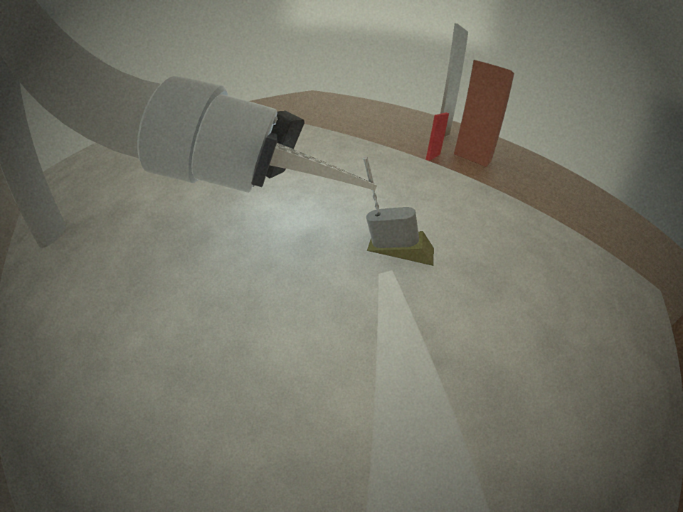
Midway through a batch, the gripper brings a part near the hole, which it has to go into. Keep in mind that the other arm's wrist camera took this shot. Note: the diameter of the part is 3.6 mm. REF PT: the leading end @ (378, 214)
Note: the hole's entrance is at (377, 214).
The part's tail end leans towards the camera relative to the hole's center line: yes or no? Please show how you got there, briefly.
If it were straight, the part would be seen about 61° from end-on
It's seen about 55° from end-on
Its tail end leans 61 - 55 = 6° towards the camera, so its leading end points away from the camera
Final answer: yes
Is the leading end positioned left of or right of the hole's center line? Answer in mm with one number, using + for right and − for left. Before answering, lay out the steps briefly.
Leading end at (378, 214), hole at (377, 214)
Gap along the axis ≈ 0.2 mm
Pushed straight in, it lands at (378, 214)
Its miss has a component of 1.2 px right
Scale that way ≈ 1.19 px/mm
Offset = 1.2 / 1.19 = 1.0 mm
Final answer: 1.0
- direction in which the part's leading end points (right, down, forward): [0.26, 0.71, 0.65]
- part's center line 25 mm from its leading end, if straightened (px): (372, 187)
